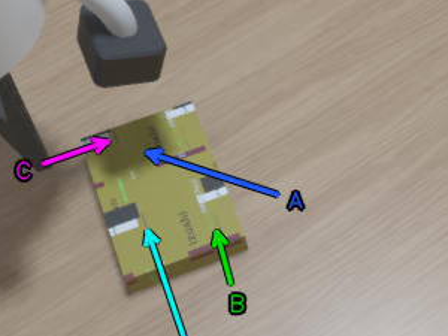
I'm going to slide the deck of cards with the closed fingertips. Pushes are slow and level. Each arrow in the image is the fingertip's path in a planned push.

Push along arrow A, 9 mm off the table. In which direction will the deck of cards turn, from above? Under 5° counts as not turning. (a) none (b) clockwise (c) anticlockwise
c
